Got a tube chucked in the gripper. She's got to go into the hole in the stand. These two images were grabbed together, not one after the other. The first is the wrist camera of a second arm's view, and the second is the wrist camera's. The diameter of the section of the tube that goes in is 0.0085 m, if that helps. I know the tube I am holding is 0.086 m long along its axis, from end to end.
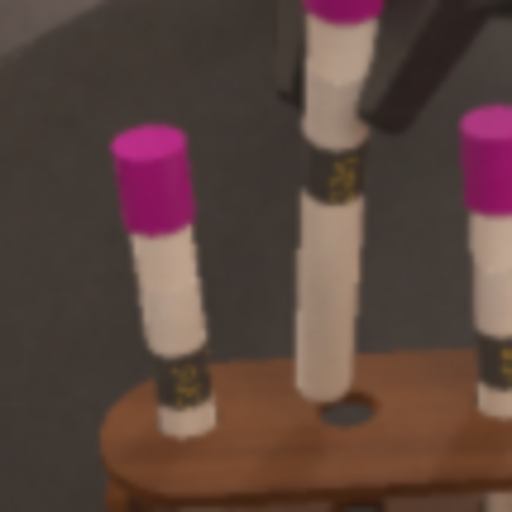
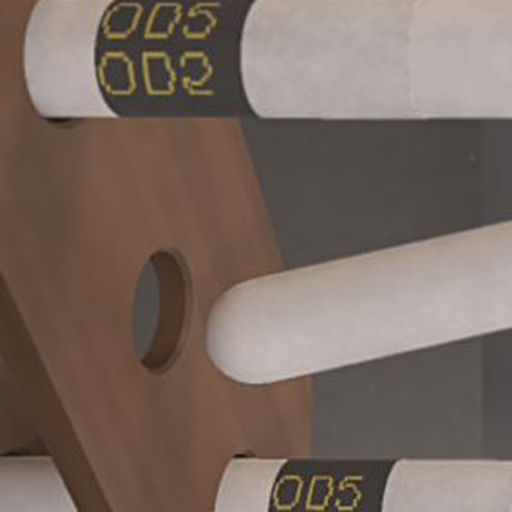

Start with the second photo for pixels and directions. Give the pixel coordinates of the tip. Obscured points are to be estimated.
(209, 342)
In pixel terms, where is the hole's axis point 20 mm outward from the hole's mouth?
(410, 311)
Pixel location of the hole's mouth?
(163, 309)
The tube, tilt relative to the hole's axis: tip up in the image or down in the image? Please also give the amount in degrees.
13 degrees down
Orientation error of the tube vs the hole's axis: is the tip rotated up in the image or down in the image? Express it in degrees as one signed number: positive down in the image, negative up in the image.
+13
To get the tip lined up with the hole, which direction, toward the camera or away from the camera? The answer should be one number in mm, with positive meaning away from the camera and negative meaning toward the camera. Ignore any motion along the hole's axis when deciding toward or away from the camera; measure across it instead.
-2.6
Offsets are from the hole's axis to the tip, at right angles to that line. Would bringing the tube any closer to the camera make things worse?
No
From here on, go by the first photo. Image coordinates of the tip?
(322, 393)
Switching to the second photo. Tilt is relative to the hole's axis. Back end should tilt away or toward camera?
toward
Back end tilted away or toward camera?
away
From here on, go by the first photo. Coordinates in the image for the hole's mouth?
(347, 407)
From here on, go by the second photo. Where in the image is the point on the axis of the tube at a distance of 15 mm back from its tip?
(392, 300)
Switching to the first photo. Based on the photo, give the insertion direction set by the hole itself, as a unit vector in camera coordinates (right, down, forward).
[0.05, 0.86, 0.52]
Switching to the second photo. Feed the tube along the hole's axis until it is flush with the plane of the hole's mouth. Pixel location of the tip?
(175, 342)
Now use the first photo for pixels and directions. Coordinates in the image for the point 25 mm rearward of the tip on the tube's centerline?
(328, 276)
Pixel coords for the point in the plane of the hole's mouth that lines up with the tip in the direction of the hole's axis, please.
(323, 408)
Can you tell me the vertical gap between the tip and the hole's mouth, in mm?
2.8
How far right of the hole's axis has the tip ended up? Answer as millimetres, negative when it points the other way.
-3.6
